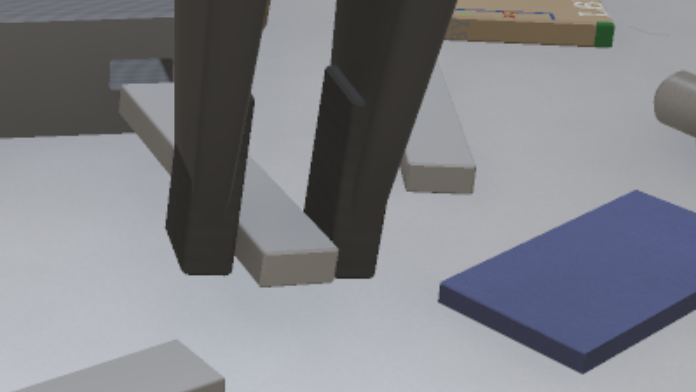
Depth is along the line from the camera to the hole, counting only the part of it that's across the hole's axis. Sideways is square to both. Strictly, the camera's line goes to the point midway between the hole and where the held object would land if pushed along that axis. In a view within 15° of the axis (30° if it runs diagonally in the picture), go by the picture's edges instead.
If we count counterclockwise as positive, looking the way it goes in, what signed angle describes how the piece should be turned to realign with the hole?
5°
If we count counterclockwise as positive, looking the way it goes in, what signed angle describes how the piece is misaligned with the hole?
-5°
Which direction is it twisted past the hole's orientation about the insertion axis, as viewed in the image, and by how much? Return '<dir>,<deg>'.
clockwise,5
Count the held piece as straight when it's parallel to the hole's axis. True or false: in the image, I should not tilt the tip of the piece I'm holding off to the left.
True
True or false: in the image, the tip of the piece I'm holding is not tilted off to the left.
False
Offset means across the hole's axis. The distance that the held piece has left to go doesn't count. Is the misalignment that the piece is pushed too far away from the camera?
Yes
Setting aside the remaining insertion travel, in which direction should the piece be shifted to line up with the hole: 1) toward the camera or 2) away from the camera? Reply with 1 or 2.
1
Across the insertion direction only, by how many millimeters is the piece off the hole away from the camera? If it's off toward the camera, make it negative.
+1 mm
